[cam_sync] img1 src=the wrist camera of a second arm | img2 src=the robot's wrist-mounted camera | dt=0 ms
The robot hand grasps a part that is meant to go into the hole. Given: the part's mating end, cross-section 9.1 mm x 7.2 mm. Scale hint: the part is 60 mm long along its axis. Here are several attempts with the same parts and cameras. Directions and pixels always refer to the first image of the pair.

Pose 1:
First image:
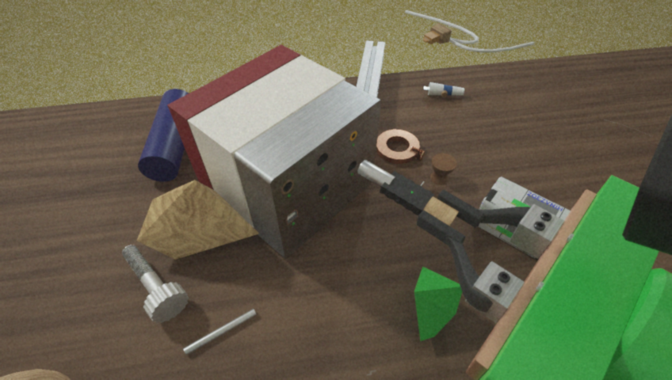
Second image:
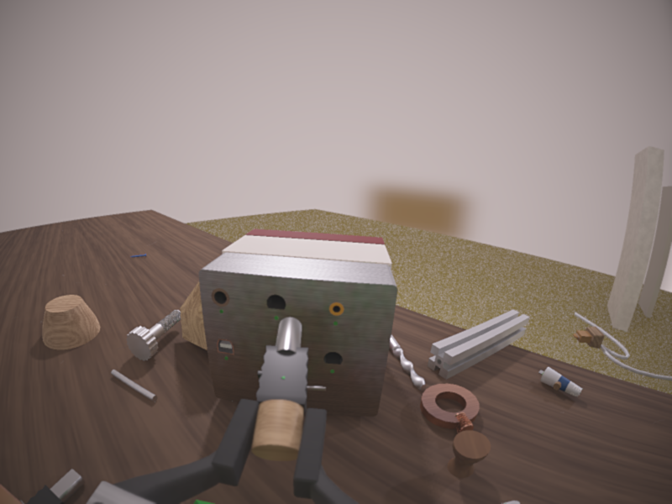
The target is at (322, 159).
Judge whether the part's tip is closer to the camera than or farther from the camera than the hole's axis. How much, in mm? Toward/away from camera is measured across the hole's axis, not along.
6 mm farther
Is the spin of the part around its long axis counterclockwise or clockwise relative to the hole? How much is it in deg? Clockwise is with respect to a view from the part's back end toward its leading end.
1 degree clockwise
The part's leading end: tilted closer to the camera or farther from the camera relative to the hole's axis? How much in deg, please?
9 degrees closer
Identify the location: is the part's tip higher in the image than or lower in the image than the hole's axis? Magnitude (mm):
9 mm higher
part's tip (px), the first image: (361, 166)

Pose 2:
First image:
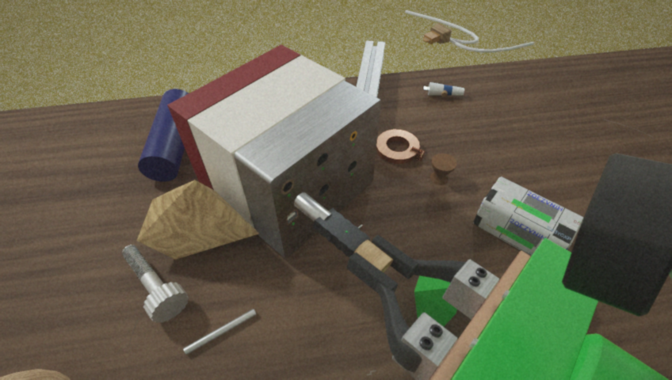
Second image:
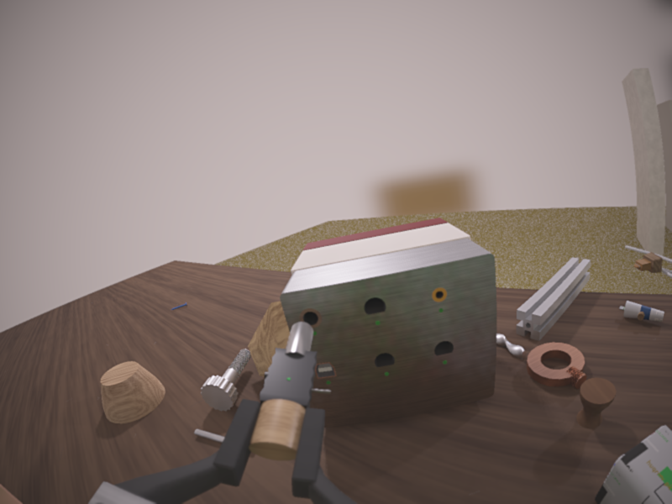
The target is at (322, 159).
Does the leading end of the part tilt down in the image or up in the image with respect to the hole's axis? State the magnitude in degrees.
2 degrees up
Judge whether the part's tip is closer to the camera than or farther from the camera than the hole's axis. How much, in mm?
16 mm closer
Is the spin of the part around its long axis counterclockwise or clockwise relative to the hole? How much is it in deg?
15 degrees clockwise
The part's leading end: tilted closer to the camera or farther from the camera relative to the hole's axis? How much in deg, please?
4 degrees closer
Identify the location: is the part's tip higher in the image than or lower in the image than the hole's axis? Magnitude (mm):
26 mm lower
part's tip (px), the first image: (299, 199)

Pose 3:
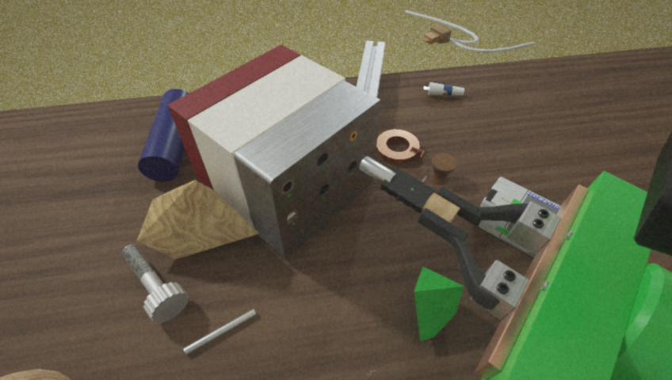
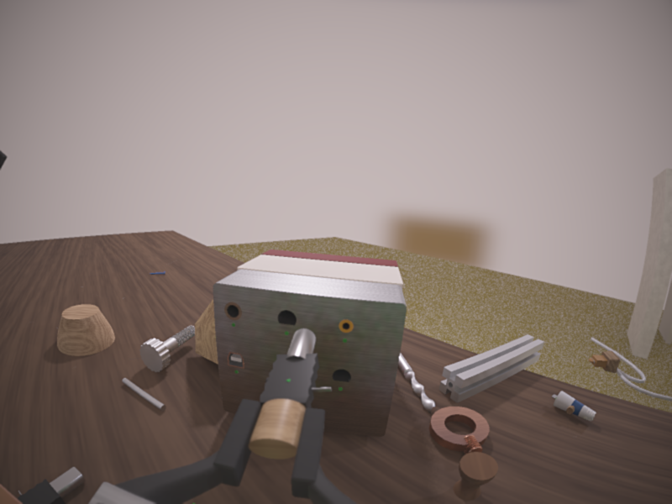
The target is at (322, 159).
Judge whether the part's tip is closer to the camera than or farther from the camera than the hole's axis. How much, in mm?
6 mm farther
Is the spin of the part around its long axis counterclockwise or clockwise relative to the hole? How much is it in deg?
9 degrees counterclockwise
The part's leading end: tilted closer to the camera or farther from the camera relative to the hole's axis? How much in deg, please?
6 degrees closer
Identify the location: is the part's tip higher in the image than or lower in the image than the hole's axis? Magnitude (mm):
12 mm higher
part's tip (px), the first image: (363, 162)

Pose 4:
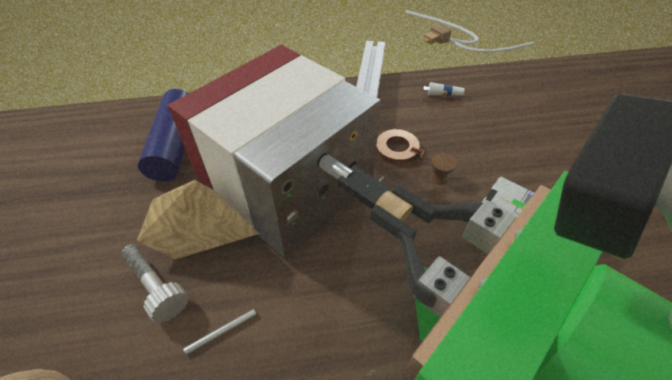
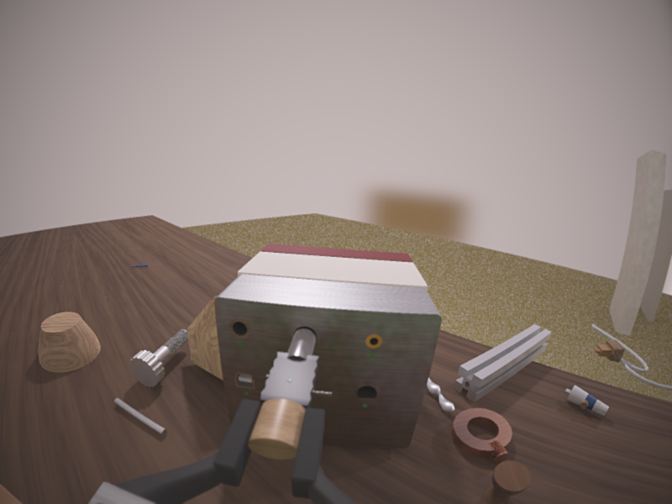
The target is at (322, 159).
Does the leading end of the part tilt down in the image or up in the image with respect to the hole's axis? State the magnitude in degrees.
0 degrees
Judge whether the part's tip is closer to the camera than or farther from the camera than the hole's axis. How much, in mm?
0 mm
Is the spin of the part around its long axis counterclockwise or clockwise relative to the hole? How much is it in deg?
0 degrees
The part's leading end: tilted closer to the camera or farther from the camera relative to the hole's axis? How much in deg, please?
0 degrees
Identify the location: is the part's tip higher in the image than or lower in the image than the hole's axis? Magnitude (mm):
0 mm
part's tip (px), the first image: (324, 161)

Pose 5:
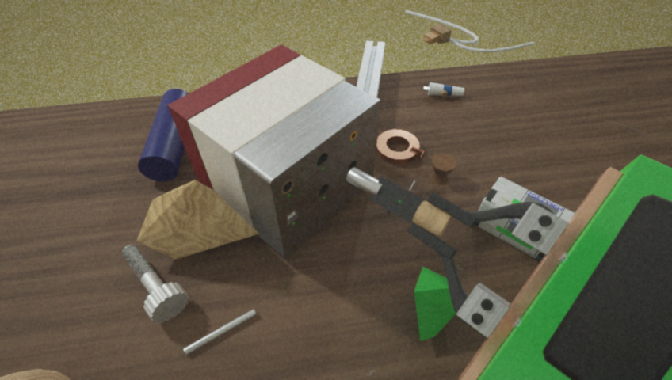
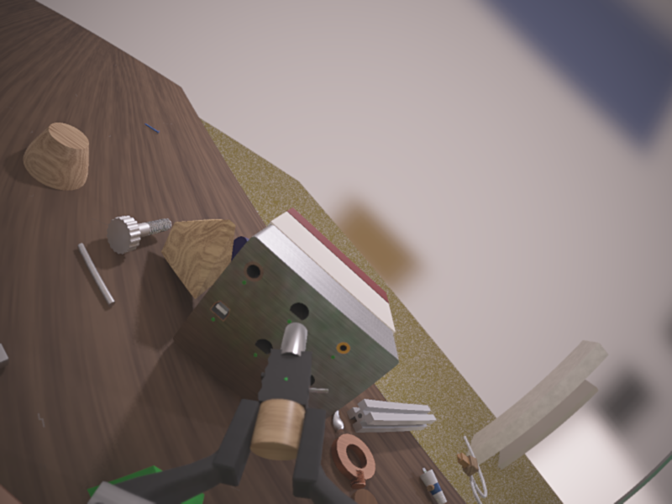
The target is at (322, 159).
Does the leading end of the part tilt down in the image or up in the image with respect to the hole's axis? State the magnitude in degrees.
4 degrees down
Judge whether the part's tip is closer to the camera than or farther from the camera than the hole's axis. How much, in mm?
1 mm closer
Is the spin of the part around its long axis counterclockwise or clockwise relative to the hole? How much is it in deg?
39 degrees counterclockwise
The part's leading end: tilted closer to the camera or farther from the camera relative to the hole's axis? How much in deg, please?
3 degrees closer
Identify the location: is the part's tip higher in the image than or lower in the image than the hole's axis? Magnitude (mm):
2 mm higher
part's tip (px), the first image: (350, 174)

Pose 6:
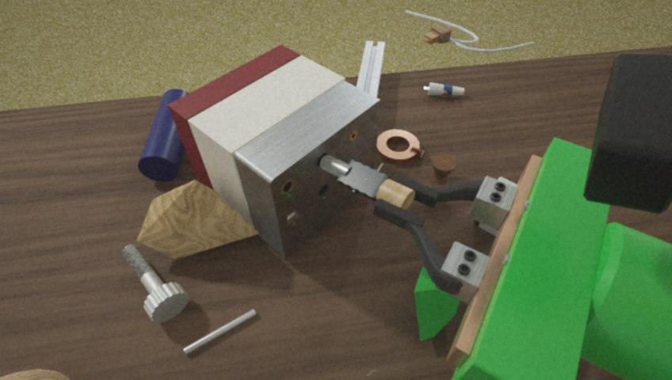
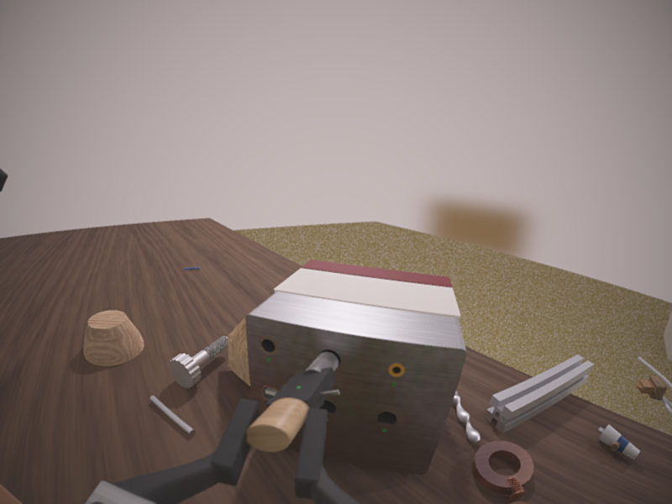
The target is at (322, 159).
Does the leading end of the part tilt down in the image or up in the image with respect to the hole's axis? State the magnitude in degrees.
6 degrees down
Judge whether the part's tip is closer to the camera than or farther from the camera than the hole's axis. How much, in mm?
0 mm
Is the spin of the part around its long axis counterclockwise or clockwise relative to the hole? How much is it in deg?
23 degrees counterclockwise
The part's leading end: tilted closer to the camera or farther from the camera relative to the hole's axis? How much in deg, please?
10 degrees farther
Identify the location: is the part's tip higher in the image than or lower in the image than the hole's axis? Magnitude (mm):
0 mm
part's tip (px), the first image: (325, 161)
